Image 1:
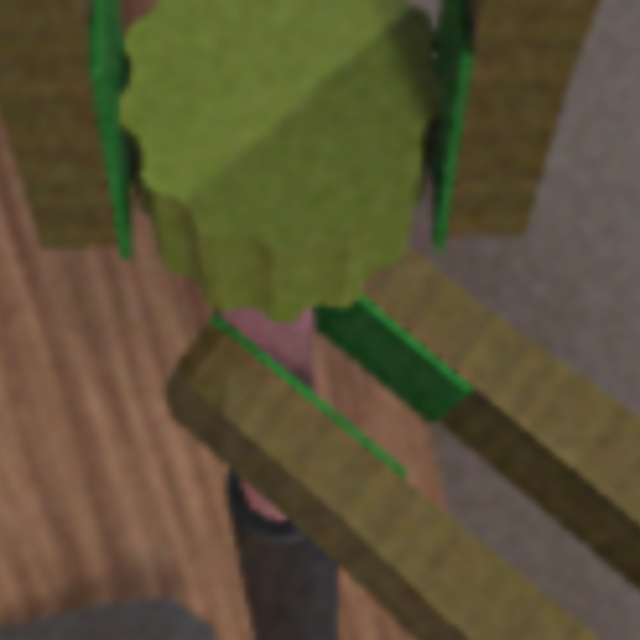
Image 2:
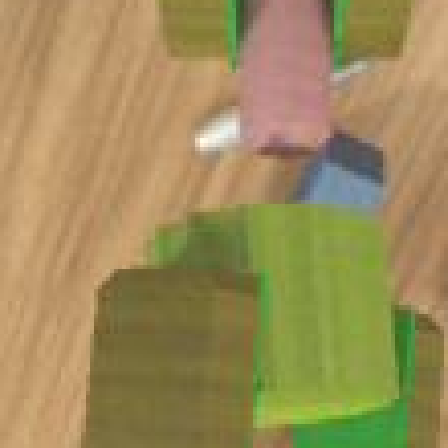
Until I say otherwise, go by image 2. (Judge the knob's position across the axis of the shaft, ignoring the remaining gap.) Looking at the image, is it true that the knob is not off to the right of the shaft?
Yes
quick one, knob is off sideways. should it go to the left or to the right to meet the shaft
to the right
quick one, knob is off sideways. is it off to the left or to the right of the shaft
to the left
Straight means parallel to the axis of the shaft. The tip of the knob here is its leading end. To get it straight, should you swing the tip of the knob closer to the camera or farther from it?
closer
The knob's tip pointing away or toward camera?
away
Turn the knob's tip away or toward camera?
toward
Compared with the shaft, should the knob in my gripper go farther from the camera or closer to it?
It should go farther from the camera.
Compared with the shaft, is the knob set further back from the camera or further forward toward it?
Further forward
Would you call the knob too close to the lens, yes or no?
Yes
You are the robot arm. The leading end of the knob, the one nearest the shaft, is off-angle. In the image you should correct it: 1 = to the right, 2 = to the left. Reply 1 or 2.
1
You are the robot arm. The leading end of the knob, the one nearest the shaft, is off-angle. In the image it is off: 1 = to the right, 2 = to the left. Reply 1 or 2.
2
